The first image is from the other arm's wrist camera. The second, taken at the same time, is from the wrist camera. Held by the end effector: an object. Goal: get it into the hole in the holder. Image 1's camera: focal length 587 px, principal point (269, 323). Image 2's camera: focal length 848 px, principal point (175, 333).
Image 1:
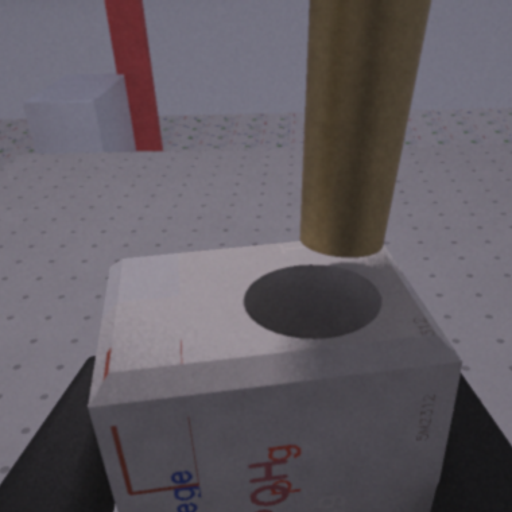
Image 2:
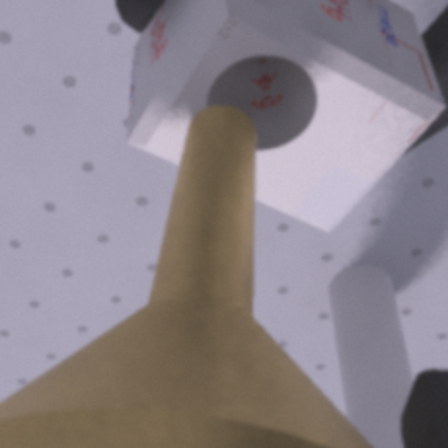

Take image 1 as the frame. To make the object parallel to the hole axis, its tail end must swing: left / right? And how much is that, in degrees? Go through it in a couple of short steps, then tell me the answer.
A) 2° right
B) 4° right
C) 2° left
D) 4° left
Tip at (341, 240)
20 mm back along its center line: (363, 54)
If it were straight, that would be at (348, 56)
The difference has a component of 15.0 px right
At about 10.19 px/mm, that's 15.0 / 10.19 = 1.5 mm
Its tail end leans asin(1.5 / 20) = 4° that way, so its tip points left
So: D
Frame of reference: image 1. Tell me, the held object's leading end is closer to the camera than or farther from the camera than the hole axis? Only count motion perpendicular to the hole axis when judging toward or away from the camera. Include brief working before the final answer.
Image 1: tip at (341, 240), hole at (312, 298)
Image 2: tip at (221, 134), hole at (261, 105)
Let g be the gap along the axis, d the offset away from image 1's camera, and s the offset to the right in image 1
s ≈ 3.2 mm
In image 1 it looks 6.8 mm out along the axis: 0.84 g + 0.54 d - 0.02 s = 6.8
In image 2 it looks -6.0 mm across the axis (right is positive): -0.79 d - 0.62 s = -6.0
Solving: g = 4.9 mm, d = 5.1 mm
So: farther
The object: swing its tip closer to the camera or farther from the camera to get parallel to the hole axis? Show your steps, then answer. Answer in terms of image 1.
Tip at (341, 240)
20 mm back along its center line: (363, 54)
If it were straight, that would be at (348, 56)
The difference has a component of 2.9 px farther from the camera
At about 2.04 px/mm, that's 2.9 / 2.04 = 1.4 mm
Its tail end leans asin(1.4 / 20) = 4° that way, so its tip points closer to the camera
So: farther
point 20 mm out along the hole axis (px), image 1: (313, 123)
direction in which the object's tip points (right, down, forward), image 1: [-0.05, 0.85, 0.52]
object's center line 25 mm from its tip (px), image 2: (206, 256)
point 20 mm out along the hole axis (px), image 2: (271, 194)
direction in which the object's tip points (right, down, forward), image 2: [0.11, -0.75, 0.65]
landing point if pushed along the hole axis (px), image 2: (220, 114)
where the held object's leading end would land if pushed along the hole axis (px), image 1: (339, 276)
